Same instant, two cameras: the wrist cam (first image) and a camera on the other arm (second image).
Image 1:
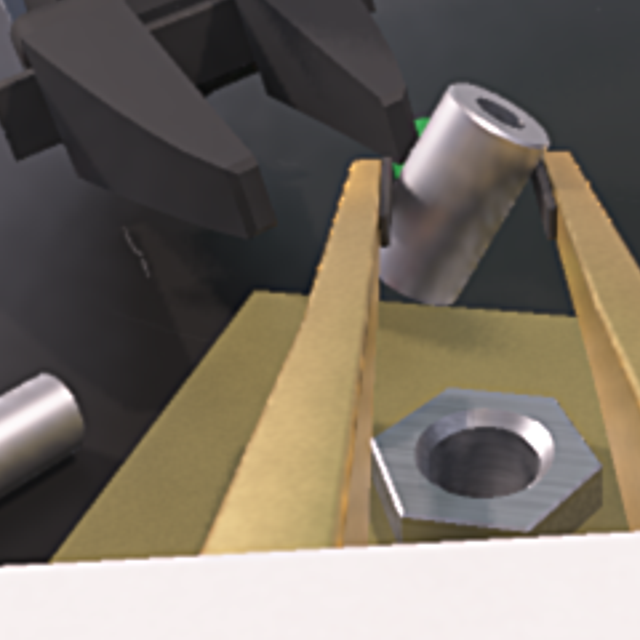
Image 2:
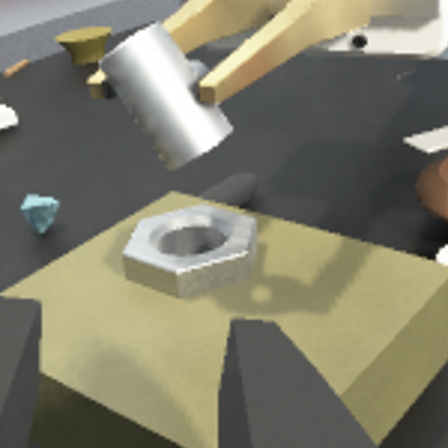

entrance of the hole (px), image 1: [483, 450]
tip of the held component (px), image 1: [409, 269]
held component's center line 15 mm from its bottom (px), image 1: [456, 188]
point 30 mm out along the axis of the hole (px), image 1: [478, 271]
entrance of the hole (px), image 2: [190, 234]
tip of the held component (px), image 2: [201, 149]
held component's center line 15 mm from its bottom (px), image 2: [163, 92]
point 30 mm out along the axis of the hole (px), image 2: [174, 121]
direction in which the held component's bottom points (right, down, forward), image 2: [0.56, 0.81, 0.18]
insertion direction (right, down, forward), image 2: [0.14, 0.86, 0.49]
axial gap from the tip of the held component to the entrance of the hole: 26.8 mm
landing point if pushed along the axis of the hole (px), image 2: [213, 255]
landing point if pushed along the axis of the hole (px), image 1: [416, 422]

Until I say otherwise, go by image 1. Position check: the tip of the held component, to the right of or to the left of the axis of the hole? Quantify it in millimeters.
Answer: 10.2 mm left

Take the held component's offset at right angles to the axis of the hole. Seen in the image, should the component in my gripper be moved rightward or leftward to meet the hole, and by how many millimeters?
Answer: Rightward, 10.2 mm

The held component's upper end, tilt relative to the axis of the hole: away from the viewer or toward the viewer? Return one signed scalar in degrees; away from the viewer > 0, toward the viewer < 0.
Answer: 0.1

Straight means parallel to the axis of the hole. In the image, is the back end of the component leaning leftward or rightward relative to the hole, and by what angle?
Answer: Rightward, 30.5°

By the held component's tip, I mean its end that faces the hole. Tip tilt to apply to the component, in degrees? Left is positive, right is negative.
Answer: -30.5°

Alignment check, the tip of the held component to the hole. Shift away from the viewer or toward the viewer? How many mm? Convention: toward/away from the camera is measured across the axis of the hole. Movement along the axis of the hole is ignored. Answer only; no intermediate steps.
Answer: 7.8 mm toward

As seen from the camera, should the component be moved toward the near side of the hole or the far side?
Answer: near
